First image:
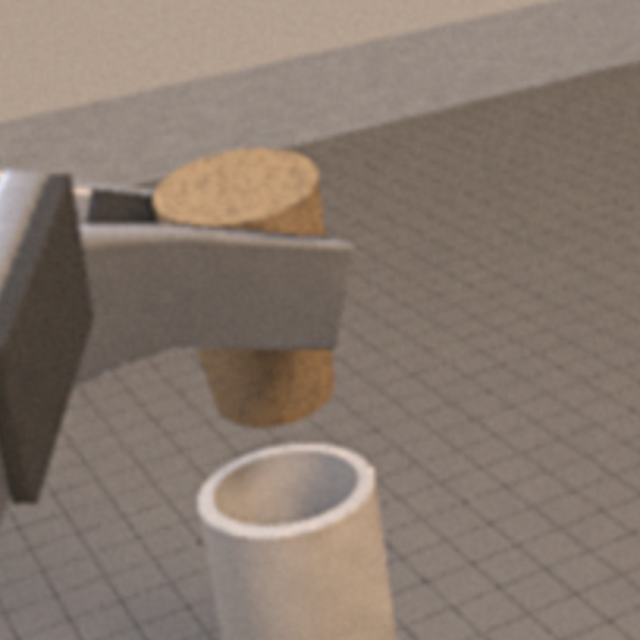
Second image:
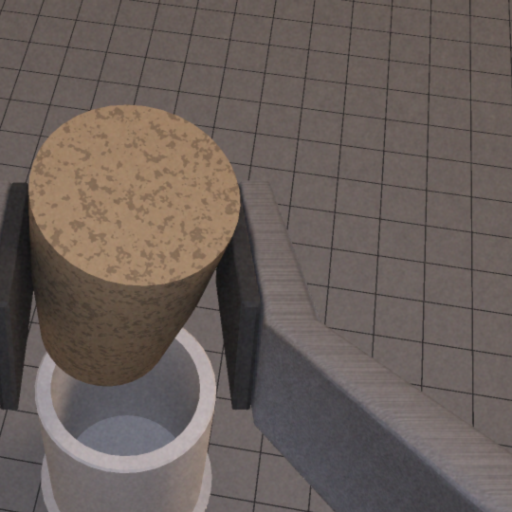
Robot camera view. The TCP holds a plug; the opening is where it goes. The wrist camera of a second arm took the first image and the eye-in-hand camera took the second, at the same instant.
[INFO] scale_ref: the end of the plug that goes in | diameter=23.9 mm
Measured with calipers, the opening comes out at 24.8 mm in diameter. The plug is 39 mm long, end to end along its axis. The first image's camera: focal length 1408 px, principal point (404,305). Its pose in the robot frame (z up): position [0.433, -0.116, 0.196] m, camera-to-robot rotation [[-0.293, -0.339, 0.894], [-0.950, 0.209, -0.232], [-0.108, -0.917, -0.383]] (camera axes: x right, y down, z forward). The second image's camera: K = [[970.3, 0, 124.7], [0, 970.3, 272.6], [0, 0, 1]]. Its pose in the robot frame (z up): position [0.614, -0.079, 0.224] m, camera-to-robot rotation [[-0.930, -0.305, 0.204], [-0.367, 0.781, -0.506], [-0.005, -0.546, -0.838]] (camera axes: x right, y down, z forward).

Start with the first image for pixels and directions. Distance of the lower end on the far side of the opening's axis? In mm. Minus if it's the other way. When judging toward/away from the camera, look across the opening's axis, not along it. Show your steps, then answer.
The first image: lower end at (274,392), opening at (285,486)
The second image: lower end at (105,325), opening at (125,385)
Let g be the gap along the axis, d the offset away from the first image's camera, and s the offset to the right in the first image
s ≈ 0.6 mm
In the first image it looks 15.7 mm out along the axis: 0.87 g + 0.49 d = 15.7
In the second image it looks -3.0 mm across the axis (right is positive): -0.86 d + 0.5 s = -3.0
Solving: g = 15.9 mm, d = 3.8 mm
So: 3.8
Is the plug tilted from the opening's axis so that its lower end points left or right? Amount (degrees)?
1° right
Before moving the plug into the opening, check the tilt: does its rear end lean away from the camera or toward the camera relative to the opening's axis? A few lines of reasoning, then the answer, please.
If it were straight, the plug would be seen about 65° from end-on
It's seen about 56° from end-on
Its rear end leans 65 - 56 = 9° toward the camera, so its lower end points away from the camera
So: Toward
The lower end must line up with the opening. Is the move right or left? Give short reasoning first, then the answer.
Lower end at (274,392), opening at (285,486)
Gap along the axis ≈ 15.8 mm
Pushed straight in, it lands at (287,474)
Its miss has a component of 3.8 px right
Scale that way ≈ 5.91 px/mm
Offset = 3.8 / 5.91 = 0.6 mm
So: Left
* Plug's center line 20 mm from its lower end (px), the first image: (255,289)
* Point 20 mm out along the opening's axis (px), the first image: (268,379)
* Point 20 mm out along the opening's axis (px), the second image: (124,325)
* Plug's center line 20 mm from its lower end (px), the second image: (118,264)
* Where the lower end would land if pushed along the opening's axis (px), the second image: (107,372)
